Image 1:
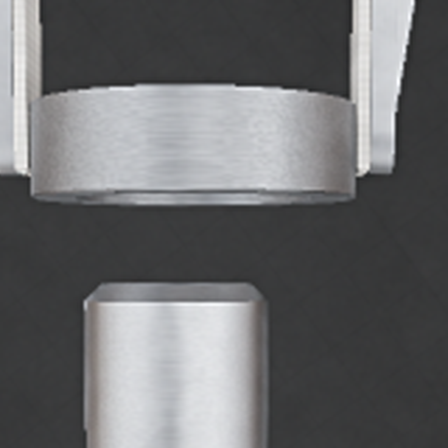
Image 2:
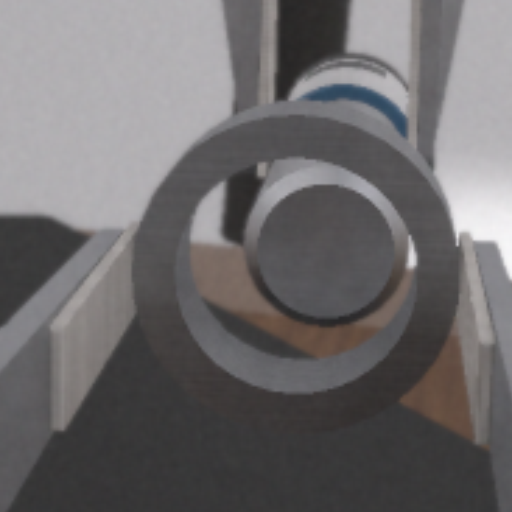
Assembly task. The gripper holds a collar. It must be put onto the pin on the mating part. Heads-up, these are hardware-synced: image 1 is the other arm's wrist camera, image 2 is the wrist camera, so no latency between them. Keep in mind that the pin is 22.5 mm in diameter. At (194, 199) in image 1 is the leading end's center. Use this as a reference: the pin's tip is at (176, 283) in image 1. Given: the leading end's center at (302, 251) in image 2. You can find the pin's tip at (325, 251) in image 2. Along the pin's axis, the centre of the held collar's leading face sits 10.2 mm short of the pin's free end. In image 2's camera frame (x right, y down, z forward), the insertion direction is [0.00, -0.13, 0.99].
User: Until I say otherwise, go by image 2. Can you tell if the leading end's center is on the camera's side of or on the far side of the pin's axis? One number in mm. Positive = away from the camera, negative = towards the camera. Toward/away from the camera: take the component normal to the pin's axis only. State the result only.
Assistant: -2

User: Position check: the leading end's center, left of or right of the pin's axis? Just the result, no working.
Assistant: Left

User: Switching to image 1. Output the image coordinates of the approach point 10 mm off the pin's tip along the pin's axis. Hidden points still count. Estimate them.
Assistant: (175, 202)

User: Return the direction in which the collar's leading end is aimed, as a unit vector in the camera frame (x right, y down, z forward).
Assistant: [0.00, 1.00, 0.09]

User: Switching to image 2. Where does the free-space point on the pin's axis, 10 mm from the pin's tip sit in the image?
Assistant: (321, 273)

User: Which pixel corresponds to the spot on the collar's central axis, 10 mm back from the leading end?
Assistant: (296, 275)

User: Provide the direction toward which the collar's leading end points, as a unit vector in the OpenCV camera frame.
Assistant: [0.00, -0.13, 0.99]

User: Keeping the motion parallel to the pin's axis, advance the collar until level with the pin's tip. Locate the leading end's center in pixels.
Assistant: (308, 229)

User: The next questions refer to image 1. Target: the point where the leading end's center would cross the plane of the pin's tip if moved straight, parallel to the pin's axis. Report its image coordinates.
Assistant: (194, 284)

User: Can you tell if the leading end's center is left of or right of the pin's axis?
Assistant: Right

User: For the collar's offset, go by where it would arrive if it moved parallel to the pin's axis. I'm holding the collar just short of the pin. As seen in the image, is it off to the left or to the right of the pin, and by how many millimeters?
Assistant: To the right, 2 mm
